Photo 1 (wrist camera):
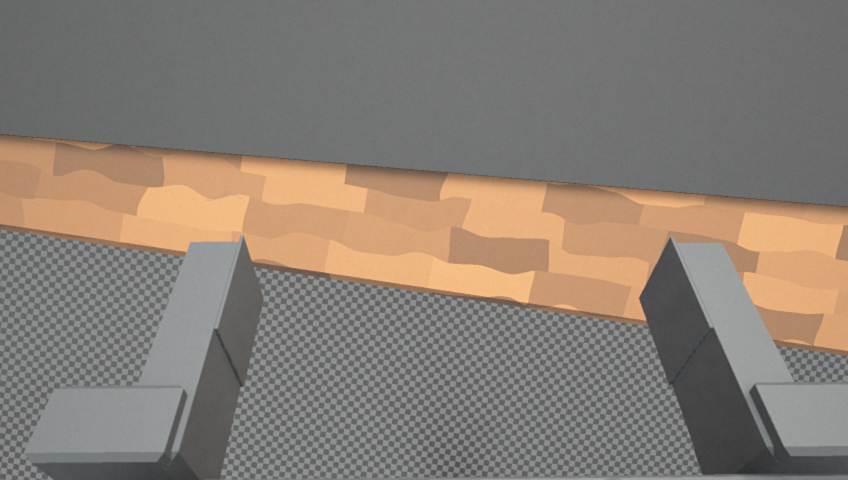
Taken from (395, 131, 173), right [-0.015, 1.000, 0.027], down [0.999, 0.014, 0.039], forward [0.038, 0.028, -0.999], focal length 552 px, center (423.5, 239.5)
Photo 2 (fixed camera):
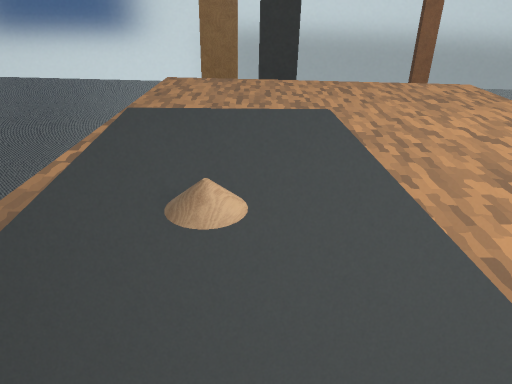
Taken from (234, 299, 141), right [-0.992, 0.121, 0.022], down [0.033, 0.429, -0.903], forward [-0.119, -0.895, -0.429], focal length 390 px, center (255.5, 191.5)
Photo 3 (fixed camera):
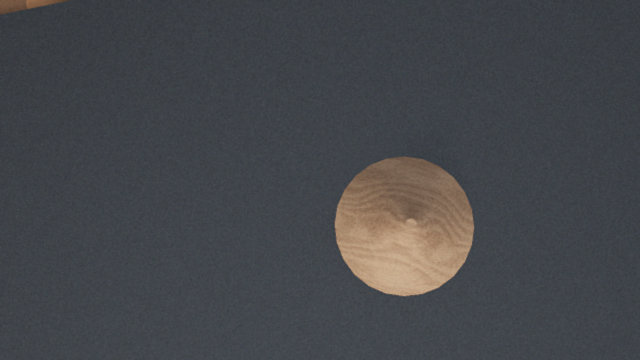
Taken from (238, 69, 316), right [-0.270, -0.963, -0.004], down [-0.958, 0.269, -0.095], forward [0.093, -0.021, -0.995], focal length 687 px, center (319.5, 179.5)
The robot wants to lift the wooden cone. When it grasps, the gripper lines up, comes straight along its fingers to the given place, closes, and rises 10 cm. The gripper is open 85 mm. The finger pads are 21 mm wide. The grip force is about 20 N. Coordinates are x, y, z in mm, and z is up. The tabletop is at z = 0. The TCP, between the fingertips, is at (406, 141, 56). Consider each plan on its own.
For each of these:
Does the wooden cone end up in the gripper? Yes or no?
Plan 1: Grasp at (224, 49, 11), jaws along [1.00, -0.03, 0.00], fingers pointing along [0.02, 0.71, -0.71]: No
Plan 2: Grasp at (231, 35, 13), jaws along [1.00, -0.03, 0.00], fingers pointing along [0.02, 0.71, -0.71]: No
